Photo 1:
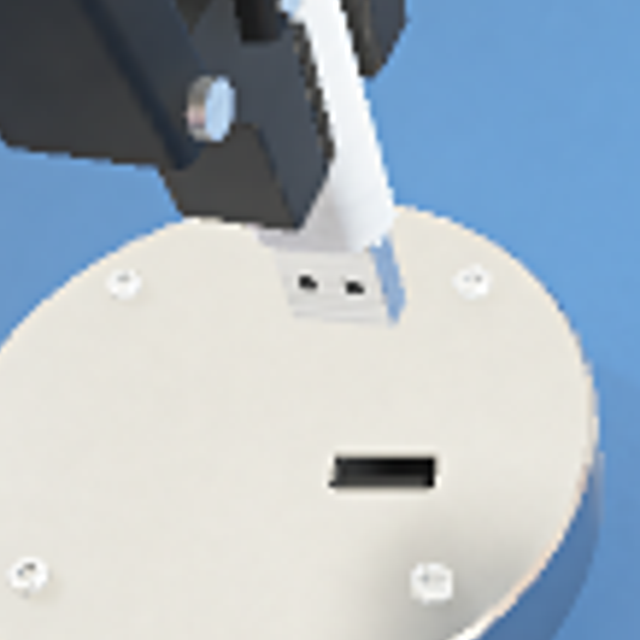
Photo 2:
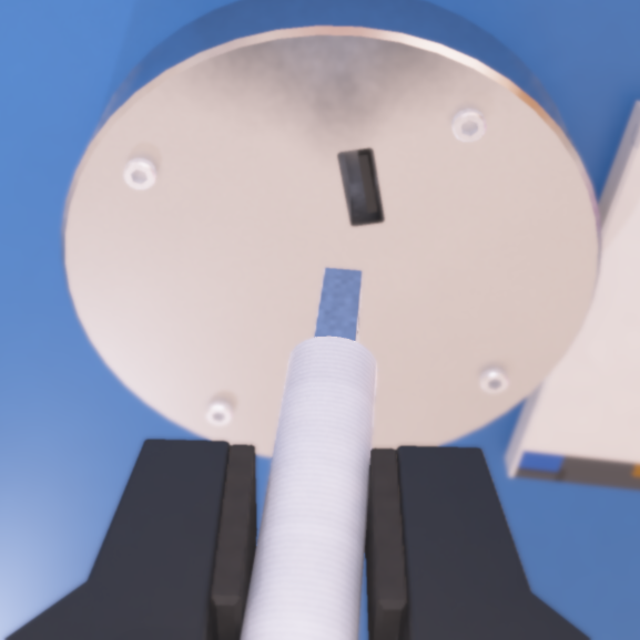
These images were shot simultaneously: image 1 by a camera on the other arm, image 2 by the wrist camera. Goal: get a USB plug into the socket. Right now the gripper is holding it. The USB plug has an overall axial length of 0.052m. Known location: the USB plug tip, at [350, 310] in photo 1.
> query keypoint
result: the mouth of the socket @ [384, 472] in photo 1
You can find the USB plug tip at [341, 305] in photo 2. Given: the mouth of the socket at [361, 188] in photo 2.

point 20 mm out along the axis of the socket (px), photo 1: [356, 363]
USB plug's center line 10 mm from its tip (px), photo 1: [329, 240]
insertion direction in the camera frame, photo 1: [0.10, 0.66, 0.75]
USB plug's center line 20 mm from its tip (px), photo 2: [325, 442]
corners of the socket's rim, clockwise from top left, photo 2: [336, 152], [373, 147], [385, 222], [350, 227]
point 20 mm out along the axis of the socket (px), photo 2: [365, 273]
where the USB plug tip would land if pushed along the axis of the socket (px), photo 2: [340, 192]
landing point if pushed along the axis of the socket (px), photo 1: [386, 451]
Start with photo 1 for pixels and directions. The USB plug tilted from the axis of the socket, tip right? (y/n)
yes
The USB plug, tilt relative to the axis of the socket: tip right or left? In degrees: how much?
right, 2°
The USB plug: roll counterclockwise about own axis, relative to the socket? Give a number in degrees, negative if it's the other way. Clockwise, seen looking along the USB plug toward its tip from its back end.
-11
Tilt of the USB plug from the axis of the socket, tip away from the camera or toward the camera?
toward
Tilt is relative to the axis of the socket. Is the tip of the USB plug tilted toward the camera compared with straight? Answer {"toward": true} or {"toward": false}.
{"toward": true}
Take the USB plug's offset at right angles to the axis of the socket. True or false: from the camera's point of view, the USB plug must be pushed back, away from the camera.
False
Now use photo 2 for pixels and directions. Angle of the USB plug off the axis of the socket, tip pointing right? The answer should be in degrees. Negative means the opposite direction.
5
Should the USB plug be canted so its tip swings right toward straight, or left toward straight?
Left
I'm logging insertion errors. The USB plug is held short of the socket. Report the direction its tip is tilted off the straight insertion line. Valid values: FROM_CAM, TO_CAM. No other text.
TO_CAM
